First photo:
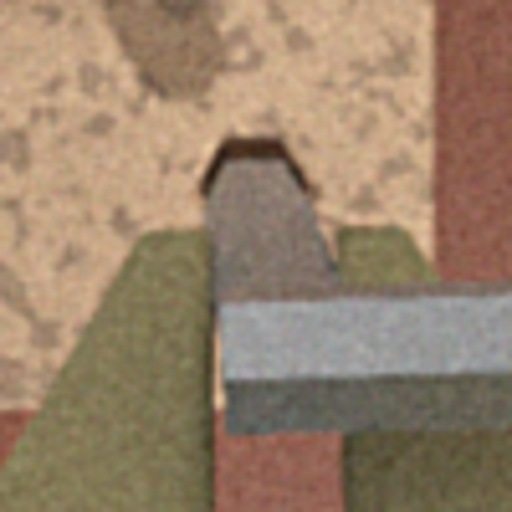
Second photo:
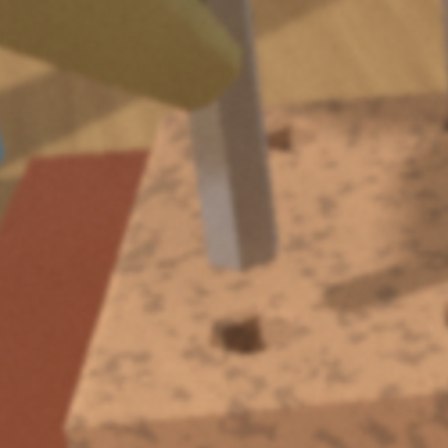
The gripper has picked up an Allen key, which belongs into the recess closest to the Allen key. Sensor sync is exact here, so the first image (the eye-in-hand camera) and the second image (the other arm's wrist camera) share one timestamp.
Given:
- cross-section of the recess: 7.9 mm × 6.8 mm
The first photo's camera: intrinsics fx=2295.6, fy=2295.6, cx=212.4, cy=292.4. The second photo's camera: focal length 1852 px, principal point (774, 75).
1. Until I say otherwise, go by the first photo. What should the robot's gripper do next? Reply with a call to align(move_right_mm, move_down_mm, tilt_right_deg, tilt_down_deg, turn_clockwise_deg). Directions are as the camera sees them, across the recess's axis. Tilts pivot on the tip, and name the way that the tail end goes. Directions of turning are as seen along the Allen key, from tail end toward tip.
align(-0.1, 0.0, -2, 1, 0)
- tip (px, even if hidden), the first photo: (255, 207)
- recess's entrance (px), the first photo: (253, 187)
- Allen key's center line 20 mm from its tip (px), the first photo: (272, 266)
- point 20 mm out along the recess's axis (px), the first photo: (255, 243)
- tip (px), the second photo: (244, 255)
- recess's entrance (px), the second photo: (254, 329)
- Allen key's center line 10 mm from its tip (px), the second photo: (232, 162)
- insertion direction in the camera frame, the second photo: [0.00, 0.91, 0.41]
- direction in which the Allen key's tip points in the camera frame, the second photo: [-0.01, 0.90, 0.44]
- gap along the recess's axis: 8 mm
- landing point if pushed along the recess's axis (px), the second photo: (255, 330)
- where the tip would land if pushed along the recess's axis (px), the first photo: (254, 186)
